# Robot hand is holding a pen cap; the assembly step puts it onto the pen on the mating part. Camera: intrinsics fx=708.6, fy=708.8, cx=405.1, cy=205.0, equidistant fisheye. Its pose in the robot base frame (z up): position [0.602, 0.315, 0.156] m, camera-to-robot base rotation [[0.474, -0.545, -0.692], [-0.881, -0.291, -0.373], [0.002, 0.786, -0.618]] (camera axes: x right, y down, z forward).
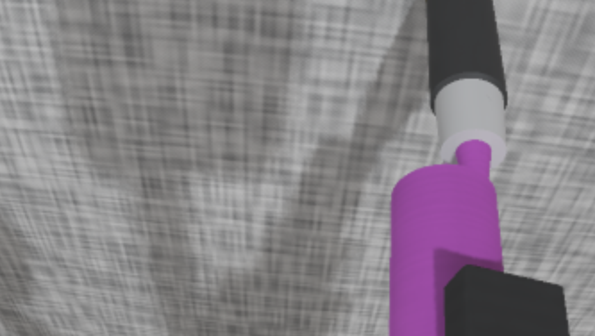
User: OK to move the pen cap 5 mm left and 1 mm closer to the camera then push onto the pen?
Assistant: No. That move goes the wrong way. Move the pen cap 5 mm right and 1 mm closer to the camera. Then guide it straight on.

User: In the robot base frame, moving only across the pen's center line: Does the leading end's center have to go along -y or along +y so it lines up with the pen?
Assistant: -y

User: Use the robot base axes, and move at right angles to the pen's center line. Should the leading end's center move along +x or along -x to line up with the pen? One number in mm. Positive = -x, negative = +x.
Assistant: -4

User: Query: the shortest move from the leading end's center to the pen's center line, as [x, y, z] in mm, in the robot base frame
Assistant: [3.8, -3.2, 0.0]
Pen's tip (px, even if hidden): (476, 188)
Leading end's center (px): (443, 197)
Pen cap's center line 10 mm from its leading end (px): (446, 254)
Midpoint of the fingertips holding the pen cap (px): (463, 326)

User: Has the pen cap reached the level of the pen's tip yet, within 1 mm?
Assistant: Yes
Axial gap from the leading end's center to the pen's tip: 0 mm
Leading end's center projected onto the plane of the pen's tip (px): (443, 196)
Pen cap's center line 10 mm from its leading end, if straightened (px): (446, 254)
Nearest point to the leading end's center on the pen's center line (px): (476, 189)
